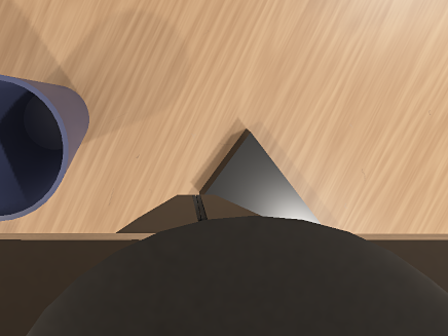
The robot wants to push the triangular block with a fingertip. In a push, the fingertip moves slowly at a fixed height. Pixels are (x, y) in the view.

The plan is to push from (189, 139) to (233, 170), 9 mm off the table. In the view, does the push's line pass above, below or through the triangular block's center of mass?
Through it

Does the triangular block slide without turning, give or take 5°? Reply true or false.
true
